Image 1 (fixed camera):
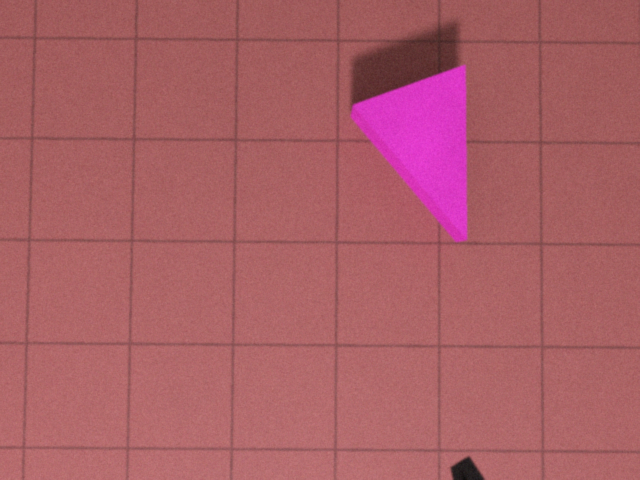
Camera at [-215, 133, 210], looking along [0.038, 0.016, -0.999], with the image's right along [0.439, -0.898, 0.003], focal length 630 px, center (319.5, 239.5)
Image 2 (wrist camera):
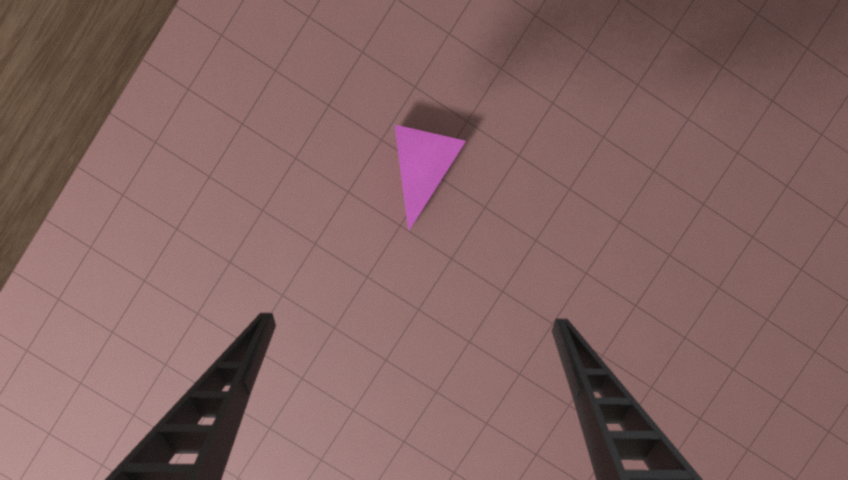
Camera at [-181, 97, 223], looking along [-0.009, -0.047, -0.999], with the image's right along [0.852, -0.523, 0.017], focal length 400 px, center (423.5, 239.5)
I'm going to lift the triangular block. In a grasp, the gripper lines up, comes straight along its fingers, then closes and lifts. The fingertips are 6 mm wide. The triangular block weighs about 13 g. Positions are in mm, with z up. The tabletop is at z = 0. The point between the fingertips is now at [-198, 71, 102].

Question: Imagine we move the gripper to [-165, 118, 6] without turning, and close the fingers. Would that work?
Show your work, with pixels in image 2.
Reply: Open fingertips: [343, 169] and [502, 173]
Their height above the table: 6 mm
Way in: clear.
The fingers overlap it by 14 mm from their tips.
Width at the pads: 25 mm
Once gripped, the pads press on it about 20° from head-on.
Weight: about 13 g
Center of mass: [422, 167]
The pads can hold that.
Answer: Yes

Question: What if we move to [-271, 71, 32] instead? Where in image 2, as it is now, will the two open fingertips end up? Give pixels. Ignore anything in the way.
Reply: [197, 363] and [375, 366]

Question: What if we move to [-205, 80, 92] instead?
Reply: [252, 299] and [512, 305]
